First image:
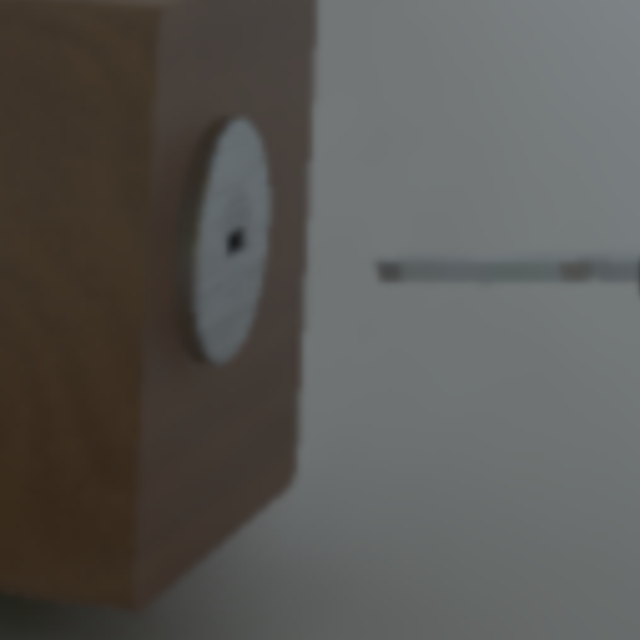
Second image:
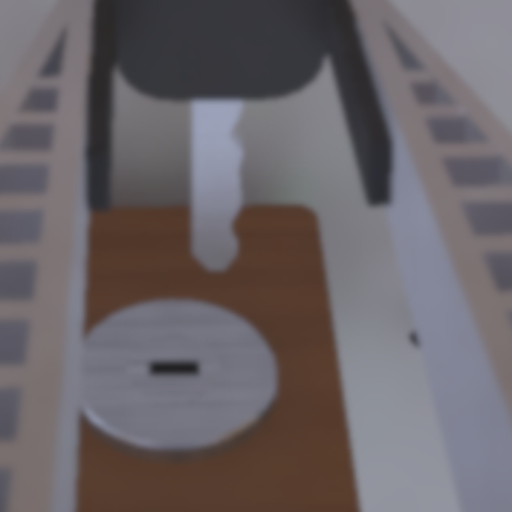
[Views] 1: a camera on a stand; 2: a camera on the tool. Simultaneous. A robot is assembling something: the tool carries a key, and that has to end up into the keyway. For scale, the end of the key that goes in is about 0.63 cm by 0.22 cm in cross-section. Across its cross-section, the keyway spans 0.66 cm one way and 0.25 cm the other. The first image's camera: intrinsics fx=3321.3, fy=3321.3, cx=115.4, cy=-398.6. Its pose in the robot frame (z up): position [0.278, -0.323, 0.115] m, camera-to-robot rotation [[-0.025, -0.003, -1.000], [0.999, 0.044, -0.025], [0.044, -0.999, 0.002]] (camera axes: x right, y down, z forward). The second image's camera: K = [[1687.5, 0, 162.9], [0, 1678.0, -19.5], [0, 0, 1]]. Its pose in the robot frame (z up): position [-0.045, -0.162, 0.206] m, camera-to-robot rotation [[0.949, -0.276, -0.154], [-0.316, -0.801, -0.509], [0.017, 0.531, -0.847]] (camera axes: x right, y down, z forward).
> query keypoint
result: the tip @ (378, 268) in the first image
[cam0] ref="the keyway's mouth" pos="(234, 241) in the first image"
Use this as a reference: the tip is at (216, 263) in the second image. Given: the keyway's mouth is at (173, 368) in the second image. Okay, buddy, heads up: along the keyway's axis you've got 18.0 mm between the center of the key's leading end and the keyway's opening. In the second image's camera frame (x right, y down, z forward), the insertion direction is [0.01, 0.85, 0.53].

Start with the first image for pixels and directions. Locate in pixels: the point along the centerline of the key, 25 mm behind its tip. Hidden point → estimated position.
(608, 268)
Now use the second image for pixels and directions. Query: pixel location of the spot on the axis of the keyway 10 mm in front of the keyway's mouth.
(173, 312)
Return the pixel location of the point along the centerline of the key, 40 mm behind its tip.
(220, 19)
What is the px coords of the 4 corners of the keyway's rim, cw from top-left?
(148, 362), (198, 361), (199, 375), (148, 376)
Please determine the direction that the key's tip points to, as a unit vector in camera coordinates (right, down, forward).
[0.01, 0.78, 0.62]
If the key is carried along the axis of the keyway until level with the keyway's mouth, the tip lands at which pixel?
(215, 366)
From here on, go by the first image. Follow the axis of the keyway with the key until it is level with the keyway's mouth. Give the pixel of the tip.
(219, 251)
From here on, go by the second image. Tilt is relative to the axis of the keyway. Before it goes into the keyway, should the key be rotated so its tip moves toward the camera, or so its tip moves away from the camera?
It should be rotated so its tip moves toward the camera.
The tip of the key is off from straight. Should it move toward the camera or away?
toward
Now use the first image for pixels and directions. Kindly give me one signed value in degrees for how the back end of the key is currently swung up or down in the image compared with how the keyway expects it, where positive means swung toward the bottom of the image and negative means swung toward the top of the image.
-6°
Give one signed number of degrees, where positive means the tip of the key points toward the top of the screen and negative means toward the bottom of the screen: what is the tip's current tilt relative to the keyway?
-6
